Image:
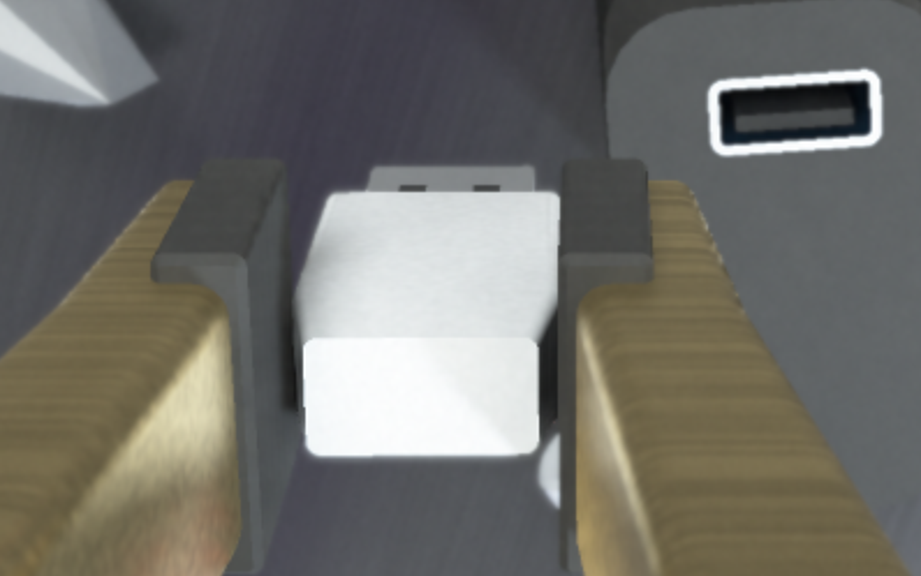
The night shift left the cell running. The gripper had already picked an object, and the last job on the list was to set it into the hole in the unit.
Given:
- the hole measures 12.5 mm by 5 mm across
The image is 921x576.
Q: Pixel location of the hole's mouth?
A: [795, 112]
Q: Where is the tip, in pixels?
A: [454, 194]
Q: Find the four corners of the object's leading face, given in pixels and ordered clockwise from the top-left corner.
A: [372, 165], [534, 164], [535, 222], [374, 223]
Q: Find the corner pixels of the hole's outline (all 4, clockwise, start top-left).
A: [716, 89], [870, 78], [872, 136], [720, 147]
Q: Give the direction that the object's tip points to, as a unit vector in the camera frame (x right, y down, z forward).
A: [-0.02, -0.26, 0.97]
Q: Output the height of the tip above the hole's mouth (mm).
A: 15.6 mm
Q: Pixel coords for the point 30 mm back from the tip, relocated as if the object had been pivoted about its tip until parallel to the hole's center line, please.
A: [422, 370]
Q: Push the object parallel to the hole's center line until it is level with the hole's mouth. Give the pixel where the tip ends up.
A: [466, 127]
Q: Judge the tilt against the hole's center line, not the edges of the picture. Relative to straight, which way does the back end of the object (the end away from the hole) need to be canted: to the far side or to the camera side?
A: Far side
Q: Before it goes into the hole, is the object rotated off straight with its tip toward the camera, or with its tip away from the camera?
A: It's rotated with its tip away from the camera.
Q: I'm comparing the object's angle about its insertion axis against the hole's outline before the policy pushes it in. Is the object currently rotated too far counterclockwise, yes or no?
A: No.
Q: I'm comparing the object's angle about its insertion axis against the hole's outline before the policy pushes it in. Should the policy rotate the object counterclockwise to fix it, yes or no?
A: Yes.
